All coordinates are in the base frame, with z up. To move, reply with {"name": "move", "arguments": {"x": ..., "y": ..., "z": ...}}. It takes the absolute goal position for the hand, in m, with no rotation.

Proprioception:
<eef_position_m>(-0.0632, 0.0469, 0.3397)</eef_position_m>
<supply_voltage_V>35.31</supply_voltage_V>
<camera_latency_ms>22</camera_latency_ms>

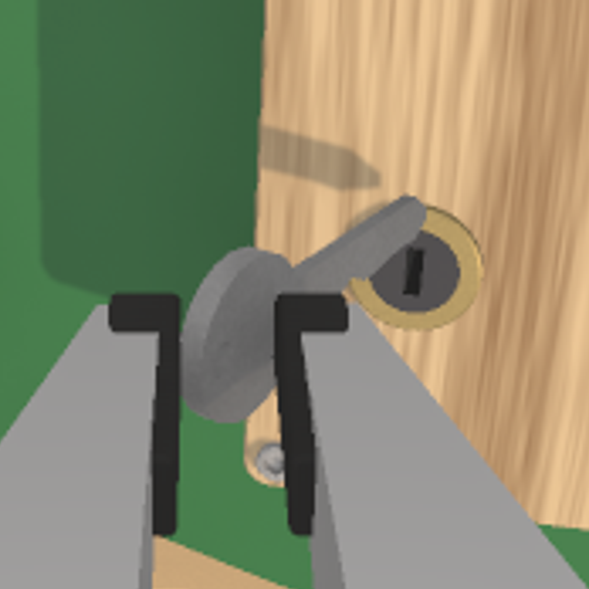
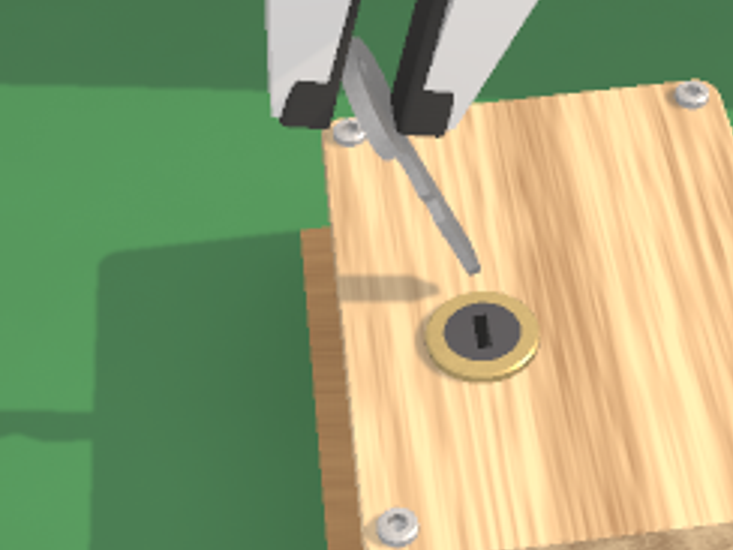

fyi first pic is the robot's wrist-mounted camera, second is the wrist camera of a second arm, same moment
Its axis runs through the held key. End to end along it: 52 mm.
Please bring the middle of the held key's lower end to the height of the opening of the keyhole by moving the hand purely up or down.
{"name": "move", "arguments": {"x": -0.0632, "y": 0.0469, "z": 0.3360}}

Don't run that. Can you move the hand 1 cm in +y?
{"name": "move", "arguments": {"x": -0.0632, "y": 0.0569, "z": 0.3397}}
